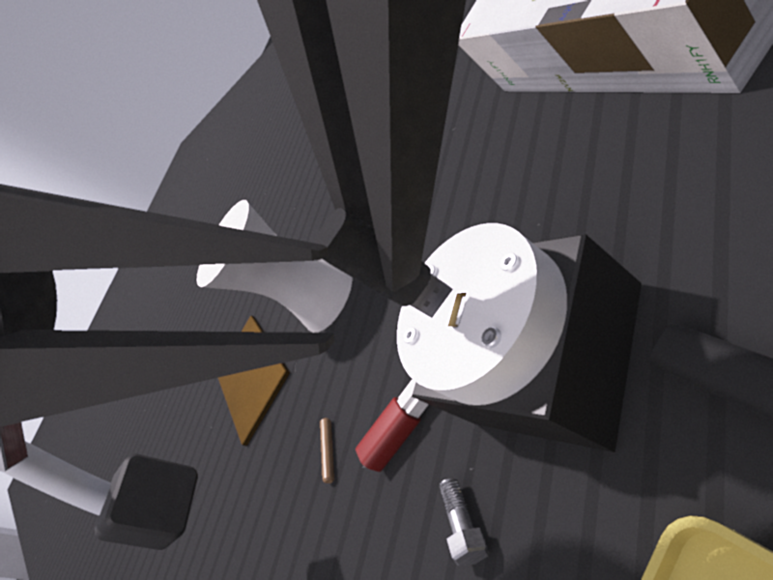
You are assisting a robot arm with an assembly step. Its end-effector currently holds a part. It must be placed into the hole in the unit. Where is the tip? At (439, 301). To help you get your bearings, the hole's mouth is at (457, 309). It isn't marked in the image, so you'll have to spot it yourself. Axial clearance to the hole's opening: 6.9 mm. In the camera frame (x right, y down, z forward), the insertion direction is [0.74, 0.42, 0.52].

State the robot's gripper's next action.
Swing the part's tail end 2.6 degrees away from the camera, pivoting on its tip. Twist it 29.7 degrees counterclockwise, as seen from its tail end. Move the part 0.6 mm up in the image and 1.4 mm towards the camera. Then slide it straight in.

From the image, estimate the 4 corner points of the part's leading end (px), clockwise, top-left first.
(447, 283), (454, 289), (432, 319), (425, 313)

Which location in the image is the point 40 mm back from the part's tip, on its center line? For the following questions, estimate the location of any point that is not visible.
(348, 244)

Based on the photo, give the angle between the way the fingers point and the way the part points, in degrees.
39.7 degrees

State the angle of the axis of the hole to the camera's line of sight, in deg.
49.8 degrees

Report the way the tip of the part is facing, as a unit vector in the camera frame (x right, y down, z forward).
[0.71, 0.43, 0.56]

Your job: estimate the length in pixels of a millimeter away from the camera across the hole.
2.0

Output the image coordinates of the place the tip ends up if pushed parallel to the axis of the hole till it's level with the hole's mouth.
(453, 309)

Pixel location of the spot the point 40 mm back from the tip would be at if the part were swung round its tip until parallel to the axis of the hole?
(344, 245)

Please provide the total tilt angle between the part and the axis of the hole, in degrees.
2.8 degrees
